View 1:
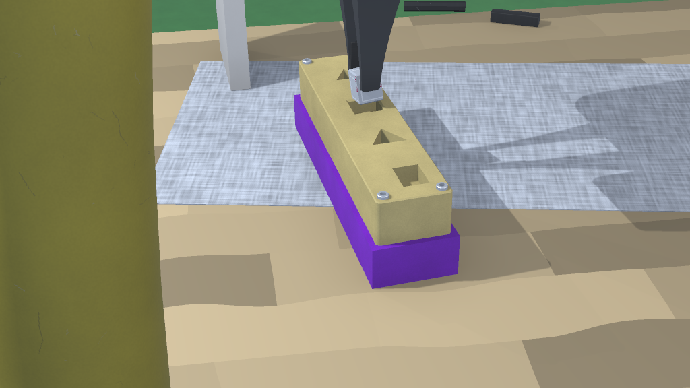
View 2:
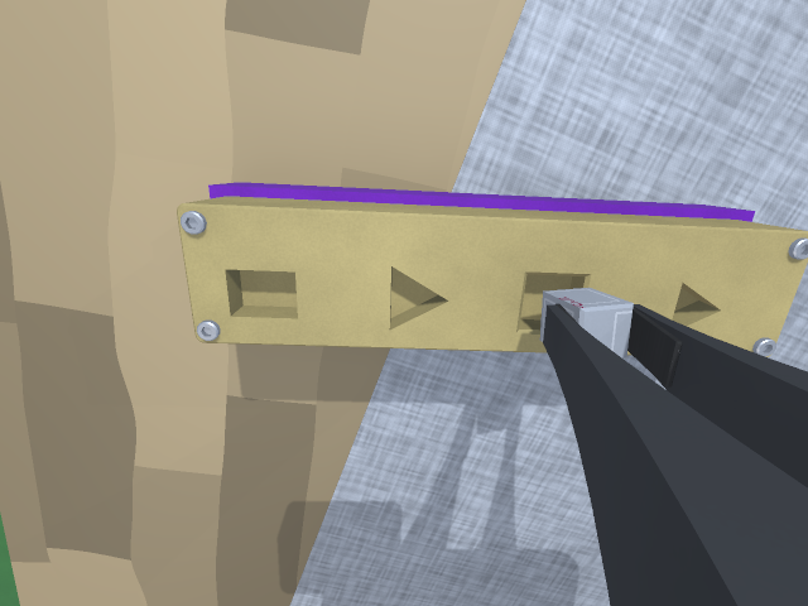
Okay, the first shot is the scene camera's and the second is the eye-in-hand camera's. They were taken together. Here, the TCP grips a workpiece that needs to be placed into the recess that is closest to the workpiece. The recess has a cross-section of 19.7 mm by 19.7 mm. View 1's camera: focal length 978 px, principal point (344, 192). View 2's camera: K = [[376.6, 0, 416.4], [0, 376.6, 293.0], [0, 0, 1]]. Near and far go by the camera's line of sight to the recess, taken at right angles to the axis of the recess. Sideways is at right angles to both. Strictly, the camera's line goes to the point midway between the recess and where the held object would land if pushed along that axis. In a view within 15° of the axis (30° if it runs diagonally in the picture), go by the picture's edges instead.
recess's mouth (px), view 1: (365, 104)
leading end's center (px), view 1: (367, 99)
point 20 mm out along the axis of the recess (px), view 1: (365, 77)
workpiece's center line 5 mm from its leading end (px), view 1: (366, 92)
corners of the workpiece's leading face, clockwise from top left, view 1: (353, 99), (374, 94), (381, 100), (360, 105)
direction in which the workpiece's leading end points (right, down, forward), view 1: [0.14, 0.91, 0.40]
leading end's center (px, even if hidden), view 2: (563, 313)
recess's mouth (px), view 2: (552, 304)
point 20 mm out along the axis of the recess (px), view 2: (579, 329)
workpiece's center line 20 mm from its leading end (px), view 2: (603, 333)
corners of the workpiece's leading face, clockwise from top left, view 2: (543, 293), (585, 289), (581, 332), (541, 336)
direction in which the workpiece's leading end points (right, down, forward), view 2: [-0.20, -0.24, 0.95]
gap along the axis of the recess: 2.0 mm
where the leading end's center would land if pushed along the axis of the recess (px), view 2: (560, 310)
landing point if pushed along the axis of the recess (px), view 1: (367, 102)
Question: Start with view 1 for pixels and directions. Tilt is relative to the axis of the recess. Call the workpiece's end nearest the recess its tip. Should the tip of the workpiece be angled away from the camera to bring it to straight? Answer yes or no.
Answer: yes
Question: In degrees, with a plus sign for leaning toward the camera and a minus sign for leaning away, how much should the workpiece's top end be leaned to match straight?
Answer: +8°
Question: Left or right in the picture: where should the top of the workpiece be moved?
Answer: Right
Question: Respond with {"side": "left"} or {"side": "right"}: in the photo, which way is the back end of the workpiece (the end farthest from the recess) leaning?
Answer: {"side": "left"}
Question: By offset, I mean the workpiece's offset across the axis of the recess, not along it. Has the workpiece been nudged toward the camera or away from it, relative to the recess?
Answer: Away from it
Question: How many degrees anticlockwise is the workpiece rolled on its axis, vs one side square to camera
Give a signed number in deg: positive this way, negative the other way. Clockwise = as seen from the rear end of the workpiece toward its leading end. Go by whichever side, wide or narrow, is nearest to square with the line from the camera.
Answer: 17
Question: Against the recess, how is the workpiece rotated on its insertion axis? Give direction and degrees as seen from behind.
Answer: Anticlockwise 4°
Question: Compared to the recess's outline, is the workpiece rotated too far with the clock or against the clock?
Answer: against
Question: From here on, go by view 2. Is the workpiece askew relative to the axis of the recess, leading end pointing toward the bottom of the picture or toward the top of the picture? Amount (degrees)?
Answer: down, 10 degrees
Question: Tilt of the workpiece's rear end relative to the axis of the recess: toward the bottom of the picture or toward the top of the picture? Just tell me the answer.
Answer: up
